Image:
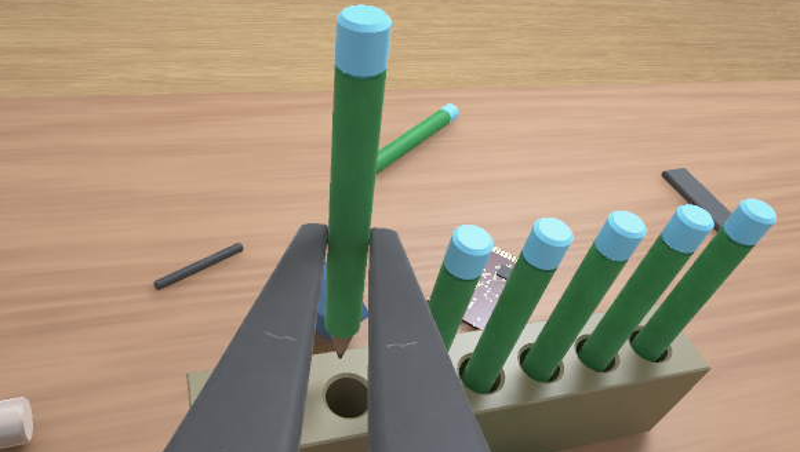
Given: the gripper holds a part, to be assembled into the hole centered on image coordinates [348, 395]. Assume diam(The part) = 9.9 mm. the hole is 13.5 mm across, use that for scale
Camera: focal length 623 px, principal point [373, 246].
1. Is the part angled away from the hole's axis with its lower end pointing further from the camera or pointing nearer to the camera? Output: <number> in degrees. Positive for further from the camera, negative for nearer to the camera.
-1.0

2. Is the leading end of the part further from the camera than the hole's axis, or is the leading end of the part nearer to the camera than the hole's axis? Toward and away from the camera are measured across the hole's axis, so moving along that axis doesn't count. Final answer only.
Further

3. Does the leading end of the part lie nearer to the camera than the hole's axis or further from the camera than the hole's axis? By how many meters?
Further, 0.0069 m

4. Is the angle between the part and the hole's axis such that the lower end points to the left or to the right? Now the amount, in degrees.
Right, 4.6 degrees

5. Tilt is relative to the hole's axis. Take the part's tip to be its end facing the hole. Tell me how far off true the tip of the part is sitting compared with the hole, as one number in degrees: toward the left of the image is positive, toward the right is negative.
-4.6°

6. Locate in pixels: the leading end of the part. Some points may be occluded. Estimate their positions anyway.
[340, 357]

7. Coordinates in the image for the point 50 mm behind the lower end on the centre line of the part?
[348, 233]

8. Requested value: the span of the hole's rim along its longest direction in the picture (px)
46 px

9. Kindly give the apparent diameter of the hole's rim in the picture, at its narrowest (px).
40 px

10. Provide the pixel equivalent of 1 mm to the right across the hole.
3.4

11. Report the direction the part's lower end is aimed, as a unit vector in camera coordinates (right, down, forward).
[-0.08, 0.71, 0.70]

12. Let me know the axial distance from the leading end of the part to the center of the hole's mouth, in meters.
0.0079 m

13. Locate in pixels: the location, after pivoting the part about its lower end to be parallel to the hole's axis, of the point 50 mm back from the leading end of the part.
[364, 239]

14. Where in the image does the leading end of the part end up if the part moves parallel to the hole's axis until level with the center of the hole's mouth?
[337, 372]

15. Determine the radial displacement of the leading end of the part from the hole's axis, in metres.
0.0085 m
